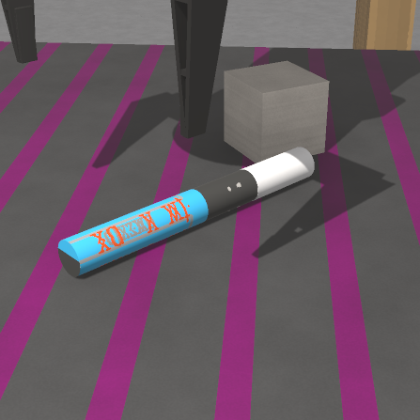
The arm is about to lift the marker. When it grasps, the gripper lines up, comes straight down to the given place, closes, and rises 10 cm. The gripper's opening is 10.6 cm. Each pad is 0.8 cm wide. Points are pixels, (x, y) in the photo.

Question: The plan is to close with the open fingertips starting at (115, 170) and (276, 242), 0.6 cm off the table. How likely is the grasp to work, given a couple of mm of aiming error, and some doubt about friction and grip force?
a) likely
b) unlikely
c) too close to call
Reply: a
